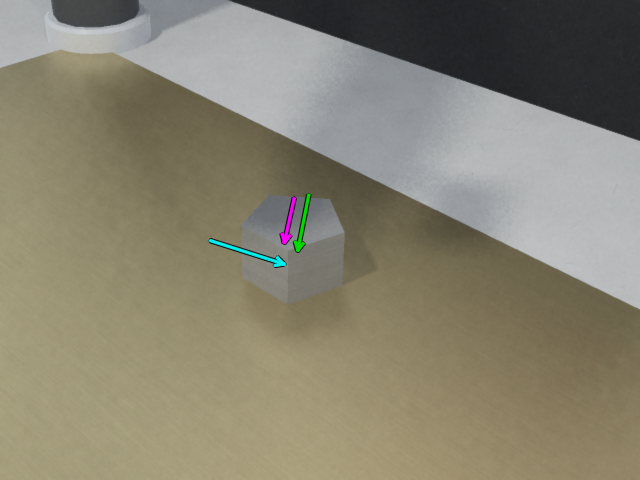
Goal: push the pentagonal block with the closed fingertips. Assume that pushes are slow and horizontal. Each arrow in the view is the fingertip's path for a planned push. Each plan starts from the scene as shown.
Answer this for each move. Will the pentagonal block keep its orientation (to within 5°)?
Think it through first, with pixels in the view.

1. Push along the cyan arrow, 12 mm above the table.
Center of mass: [294, 246]
Path: [210, 240] to [283, 264]
Looking along the push, its line passes 10 mm right of the center of mass.
Pushing on the right turns it counterclockwise.
Answer: No.

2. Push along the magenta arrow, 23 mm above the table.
Center of mass: [294, 246]
Path: [294, 198] to [284, 242]
Looking along the push, its line passes 5 mm right of the center of mass.
Pushing on the right turns it counterclockwise.
Answer: No.
